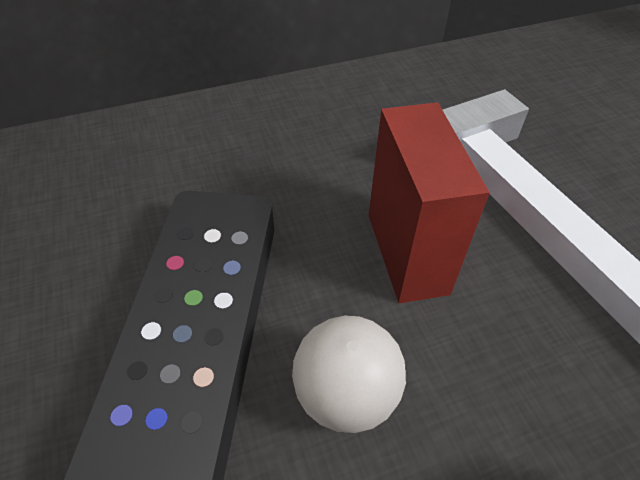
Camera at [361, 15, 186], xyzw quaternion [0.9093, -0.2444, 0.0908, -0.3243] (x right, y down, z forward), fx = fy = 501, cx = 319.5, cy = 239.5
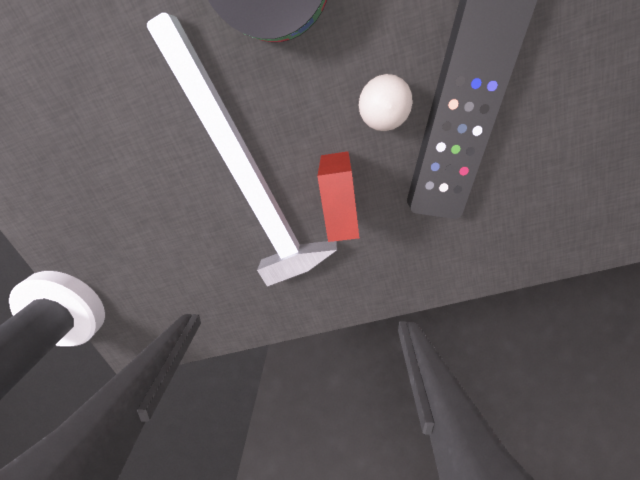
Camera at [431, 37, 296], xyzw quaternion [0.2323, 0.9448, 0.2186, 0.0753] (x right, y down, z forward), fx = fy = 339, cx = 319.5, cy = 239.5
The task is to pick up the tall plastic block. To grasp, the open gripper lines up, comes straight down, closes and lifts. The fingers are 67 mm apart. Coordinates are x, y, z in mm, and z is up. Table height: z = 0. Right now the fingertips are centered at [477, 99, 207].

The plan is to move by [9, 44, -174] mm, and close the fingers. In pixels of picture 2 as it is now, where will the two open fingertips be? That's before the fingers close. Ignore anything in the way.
[296, 225] and [374, 227]

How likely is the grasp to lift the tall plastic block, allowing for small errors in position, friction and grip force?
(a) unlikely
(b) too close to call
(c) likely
a

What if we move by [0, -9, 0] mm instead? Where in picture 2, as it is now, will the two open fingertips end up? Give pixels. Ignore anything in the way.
[185, 298] and [389, 305]

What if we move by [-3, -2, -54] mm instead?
[242, 240] and [383, 244]
